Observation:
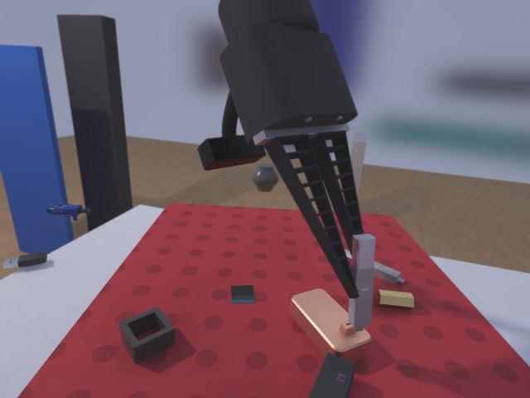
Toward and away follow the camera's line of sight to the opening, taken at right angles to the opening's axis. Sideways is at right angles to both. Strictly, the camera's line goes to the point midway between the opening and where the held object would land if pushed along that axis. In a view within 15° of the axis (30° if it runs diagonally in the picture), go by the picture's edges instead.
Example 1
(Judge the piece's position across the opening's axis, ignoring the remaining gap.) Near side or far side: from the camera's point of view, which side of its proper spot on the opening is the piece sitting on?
Near side
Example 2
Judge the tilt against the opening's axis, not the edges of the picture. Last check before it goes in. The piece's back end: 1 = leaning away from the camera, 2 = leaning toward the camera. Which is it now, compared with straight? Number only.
1
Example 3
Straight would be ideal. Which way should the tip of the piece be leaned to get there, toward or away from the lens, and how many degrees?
Away from the lens, 3.5°
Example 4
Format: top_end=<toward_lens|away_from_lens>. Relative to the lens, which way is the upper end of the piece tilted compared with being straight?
top_end=away_from_lens
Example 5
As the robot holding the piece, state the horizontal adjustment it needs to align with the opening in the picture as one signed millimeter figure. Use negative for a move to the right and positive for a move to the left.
+7.2 mm
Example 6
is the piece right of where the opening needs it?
yes
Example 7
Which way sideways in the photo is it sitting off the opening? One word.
right
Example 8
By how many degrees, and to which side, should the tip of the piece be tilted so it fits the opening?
6.6° to the left
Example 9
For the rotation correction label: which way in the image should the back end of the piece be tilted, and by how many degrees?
Right, 6.6°
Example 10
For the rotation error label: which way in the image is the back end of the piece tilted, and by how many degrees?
Left, 6.6°
